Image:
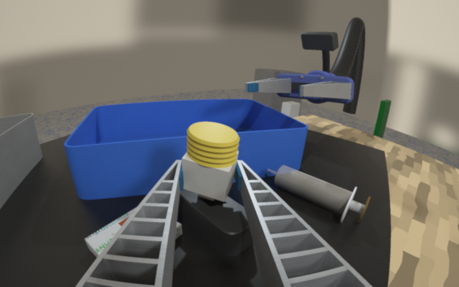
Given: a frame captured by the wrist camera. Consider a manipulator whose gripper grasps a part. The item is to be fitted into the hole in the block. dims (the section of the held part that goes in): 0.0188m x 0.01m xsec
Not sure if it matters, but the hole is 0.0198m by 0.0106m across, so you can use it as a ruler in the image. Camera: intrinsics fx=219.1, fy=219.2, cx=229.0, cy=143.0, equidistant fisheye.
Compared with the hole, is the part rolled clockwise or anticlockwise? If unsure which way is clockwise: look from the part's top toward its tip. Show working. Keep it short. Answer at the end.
Across its tip, its midline runs from (197,190) to (219,197)
Matched to the hole, that would run from (201,186) to (215,201)
So it's rolled about 31° anticlockwise
Answer: anticlockwise
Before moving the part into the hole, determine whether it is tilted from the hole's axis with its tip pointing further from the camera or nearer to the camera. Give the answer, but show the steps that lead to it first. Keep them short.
Tip at (208,193)
50 mm back along its center line: (213,134)
If it were straight, that would be at (209,126)
The difference has a component of 5.8 px nearer to the camera
At about 0.55 px/mm, that's 5.8 / 0.55 = 10.5 mm
Its top leans asin(10.5 / 50) = 12° that way, so its tip points further from the camera
Answer: further
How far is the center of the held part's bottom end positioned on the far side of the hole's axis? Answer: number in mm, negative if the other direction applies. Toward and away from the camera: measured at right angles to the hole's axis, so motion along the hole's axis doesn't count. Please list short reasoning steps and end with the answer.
Tip at (208,193), hole at (210,198)
Gap along the axis ≈ 2.8 mm
Pushed straight in, it lands at (208,197)
Its miss has a component of 1.8 px further from the camera
Scale that way ≈ 0.83 px/mm
Offset = 1.8 / 0.83 = 2.2 mm
Answer: +2.2
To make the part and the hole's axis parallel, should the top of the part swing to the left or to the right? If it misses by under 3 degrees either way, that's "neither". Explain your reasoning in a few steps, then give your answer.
Tip at (208,193)
50 mm back along its center line: (213,134)
If it were straight, that would be at (209,126)
The difference has a component of 3.4 px to the right
At about 1.69 px/mm, that's 3.4 / 1.69 = 2.0 mm
Its top leans asin(2.0 / 50) = 2° that way, so its tip points to the left
Answer: neither
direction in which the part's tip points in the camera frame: [-0.11, 0.82, 0.56]
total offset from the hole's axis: 2.8 mm
